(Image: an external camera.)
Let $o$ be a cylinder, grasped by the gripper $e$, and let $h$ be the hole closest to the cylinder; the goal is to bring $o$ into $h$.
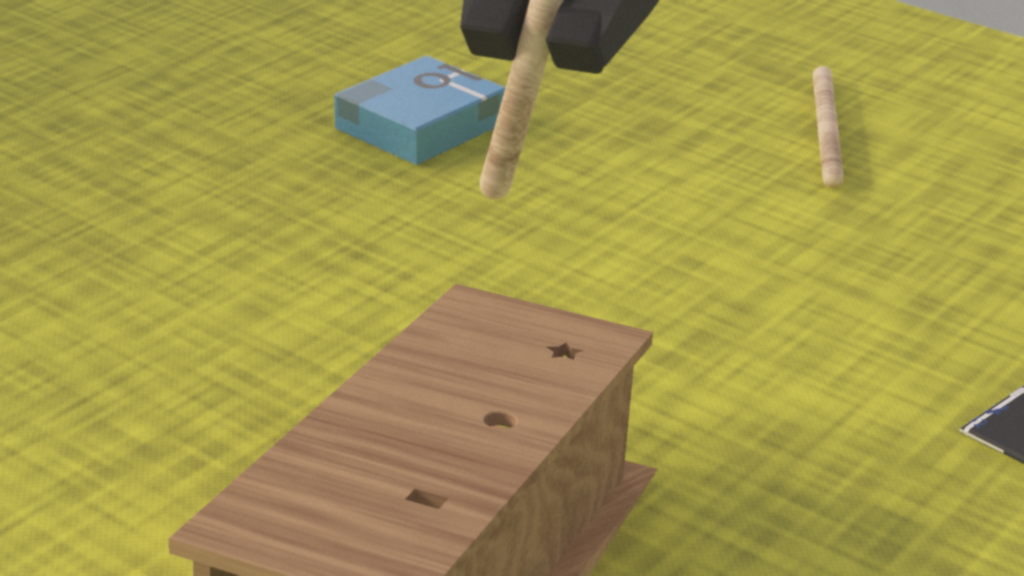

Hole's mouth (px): (500, 419)
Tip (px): (491, 197)
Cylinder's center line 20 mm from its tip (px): (523, 84)
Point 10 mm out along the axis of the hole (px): (503, 367)
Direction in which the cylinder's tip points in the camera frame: [-0.25, 0.86, 0.45]
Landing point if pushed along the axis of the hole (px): (478, 420)
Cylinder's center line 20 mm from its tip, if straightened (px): (498, 79)

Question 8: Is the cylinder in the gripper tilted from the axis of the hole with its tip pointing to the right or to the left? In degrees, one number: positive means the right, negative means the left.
-11

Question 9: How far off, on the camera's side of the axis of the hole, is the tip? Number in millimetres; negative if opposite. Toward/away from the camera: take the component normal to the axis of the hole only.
1

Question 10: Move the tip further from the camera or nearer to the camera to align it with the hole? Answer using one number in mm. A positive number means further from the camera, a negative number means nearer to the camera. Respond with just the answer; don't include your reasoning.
1

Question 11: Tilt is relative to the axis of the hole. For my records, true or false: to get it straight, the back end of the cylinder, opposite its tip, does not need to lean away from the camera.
False

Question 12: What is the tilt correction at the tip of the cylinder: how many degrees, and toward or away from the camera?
2° toward the camera
